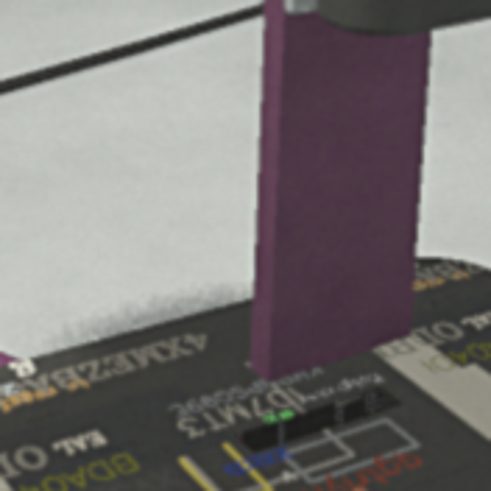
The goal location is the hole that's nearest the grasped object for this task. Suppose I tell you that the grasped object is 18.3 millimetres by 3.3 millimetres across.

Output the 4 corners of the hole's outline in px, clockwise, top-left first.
(232, 434), (381, 386), (404, 404), (253, 453)

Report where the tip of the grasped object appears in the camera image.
(331, 353)

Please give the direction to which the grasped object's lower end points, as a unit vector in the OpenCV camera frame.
[-0.02, 0.96, 0.28]

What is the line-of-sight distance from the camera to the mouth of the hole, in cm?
17.2 cm

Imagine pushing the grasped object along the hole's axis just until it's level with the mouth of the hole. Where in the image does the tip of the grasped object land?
(329, 416)

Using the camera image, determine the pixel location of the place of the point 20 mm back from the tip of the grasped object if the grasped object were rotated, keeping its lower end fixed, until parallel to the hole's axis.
(338, 175)

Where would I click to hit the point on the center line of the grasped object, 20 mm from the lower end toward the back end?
(341, 177)

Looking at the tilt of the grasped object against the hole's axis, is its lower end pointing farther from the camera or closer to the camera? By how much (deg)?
1.3° farther

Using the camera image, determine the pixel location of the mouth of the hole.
(320, 419)

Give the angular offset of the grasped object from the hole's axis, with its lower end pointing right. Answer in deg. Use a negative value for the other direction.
-0.9

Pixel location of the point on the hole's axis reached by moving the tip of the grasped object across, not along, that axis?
(322, 355)
